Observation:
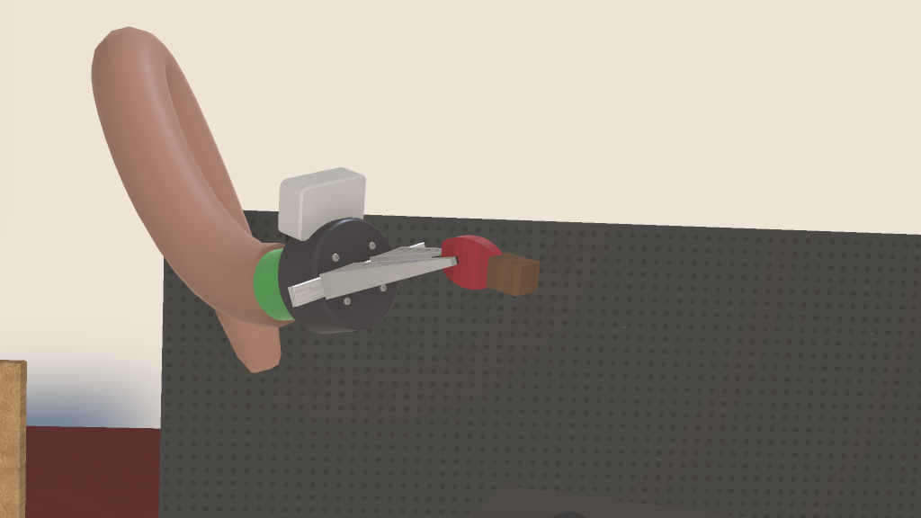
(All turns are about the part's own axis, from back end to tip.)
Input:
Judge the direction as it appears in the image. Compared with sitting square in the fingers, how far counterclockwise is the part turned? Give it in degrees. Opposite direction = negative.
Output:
-6
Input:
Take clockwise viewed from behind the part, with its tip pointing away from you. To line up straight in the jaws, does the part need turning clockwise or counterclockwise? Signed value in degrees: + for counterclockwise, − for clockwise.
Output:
-6
